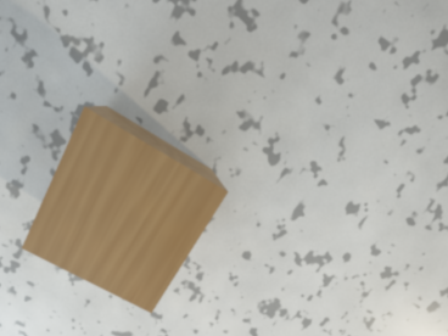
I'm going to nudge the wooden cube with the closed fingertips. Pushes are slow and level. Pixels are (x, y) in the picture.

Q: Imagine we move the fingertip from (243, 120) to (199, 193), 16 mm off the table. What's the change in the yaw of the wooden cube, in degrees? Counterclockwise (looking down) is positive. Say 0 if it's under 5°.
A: -24
